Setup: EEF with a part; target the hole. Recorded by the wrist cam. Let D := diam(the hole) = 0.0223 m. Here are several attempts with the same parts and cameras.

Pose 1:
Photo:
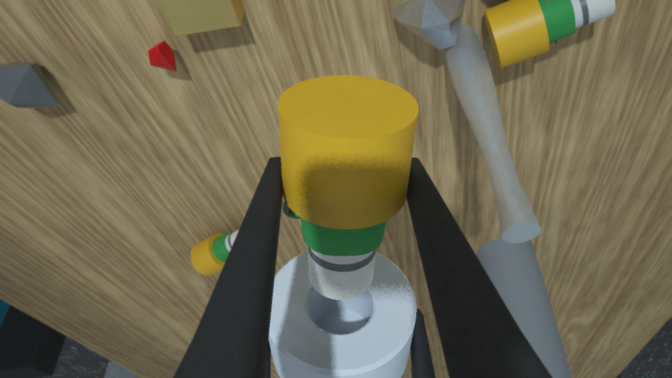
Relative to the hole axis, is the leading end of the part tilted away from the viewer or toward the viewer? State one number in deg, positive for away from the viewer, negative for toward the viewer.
-6
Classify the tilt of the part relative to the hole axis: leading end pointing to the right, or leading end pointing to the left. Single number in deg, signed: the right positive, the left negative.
-2
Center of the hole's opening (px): x=340, y=302
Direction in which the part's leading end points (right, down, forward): [-0.02, 0.81, 0.59]
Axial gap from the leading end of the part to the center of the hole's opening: 8.7 mm

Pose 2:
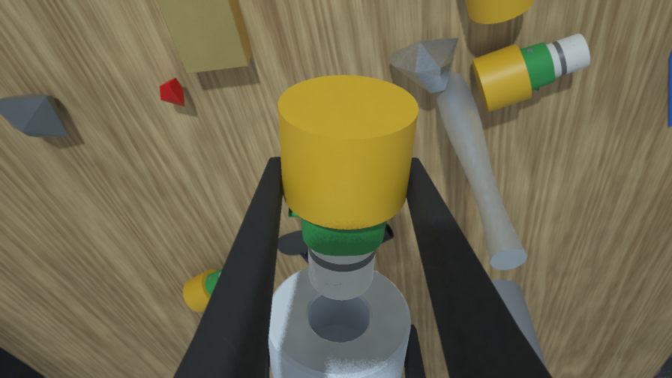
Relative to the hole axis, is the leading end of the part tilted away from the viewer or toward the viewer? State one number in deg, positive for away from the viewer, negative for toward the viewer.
0
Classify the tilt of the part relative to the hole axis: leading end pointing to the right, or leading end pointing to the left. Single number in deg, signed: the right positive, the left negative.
0
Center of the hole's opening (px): x=339, y=313
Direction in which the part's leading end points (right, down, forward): [-0.02, 0.81, 0.59]
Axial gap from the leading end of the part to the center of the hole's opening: 19.4 mm

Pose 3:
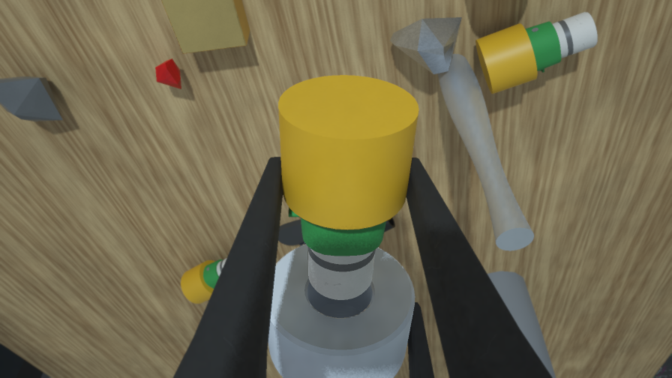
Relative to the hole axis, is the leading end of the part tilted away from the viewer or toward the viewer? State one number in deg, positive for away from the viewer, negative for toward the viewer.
0
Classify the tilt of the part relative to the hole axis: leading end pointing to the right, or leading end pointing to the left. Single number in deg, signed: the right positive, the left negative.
0
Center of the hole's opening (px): x=339, y=289
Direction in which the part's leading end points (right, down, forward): [-0.03, 0.80, 0.59]
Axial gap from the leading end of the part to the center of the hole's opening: 6.8 mm

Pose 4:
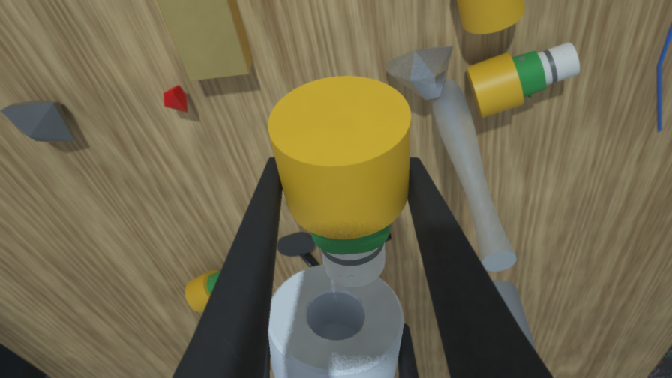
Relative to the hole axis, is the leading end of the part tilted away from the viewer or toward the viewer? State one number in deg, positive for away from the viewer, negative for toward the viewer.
+11
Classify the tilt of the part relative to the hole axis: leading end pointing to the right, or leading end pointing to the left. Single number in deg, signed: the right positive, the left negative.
+6
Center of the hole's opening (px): x=335, y=313
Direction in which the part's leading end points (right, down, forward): [0.09, 0.69, 0.72]
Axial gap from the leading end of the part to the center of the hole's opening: 26.9 mm

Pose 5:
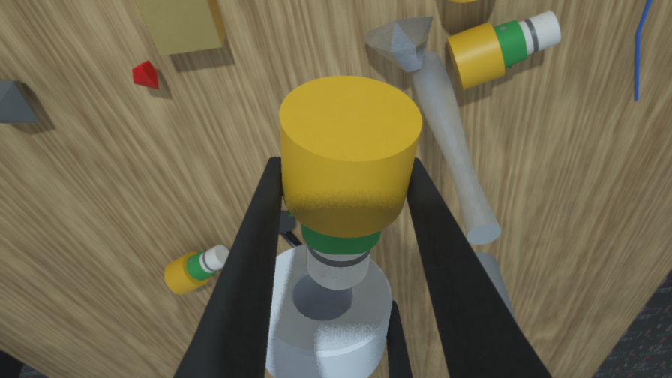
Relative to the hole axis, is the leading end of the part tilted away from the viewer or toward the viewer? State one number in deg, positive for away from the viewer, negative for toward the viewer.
+6
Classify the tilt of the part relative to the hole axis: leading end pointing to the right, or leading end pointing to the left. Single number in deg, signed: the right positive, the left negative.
-1
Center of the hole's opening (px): x=322, y=293
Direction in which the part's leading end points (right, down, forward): [-0.05, 0.71, 0.70]
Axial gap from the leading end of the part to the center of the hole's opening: 17.3 mm

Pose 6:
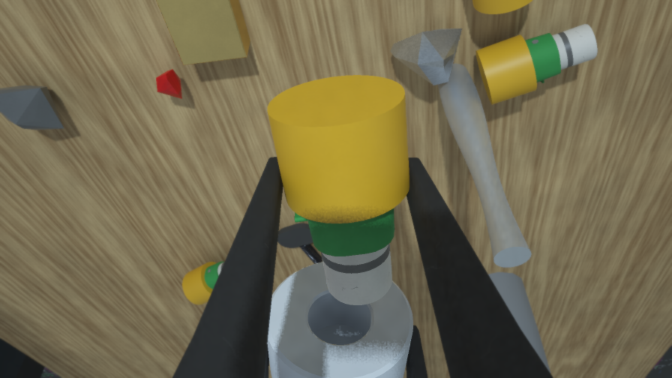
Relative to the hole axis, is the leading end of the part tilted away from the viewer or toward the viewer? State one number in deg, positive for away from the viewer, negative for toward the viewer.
-6
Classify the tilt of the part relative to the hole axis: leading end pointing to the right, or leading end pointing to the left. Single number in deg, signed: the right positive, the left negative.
+9
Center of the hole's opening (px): x=339, y=315
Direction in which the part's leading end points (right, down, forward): [0.12, 0.85, 0.51]
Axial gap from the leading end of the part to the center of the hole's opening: 17.8 mm

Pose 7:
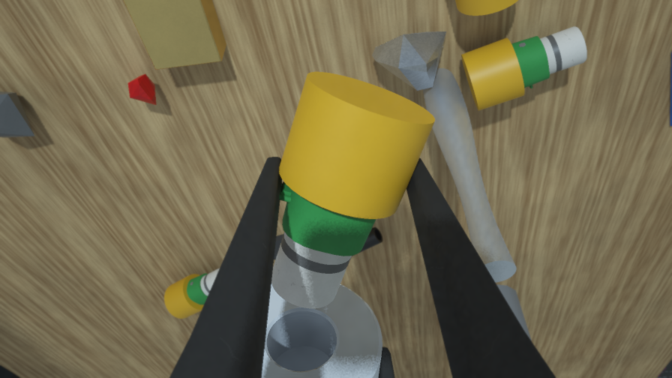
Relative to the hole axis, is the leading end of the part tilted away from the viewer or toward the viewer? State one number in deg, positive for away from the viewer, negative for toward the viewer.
-11
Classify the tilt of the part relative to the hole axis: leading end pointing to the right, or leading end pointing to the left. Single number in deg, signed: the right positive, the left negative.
-18
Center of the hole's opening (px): x=301, y=337
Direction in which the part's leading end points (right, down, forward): [-0.31, 0.87, 0.38]
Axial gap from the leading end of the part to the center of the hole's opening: 14.8 mm
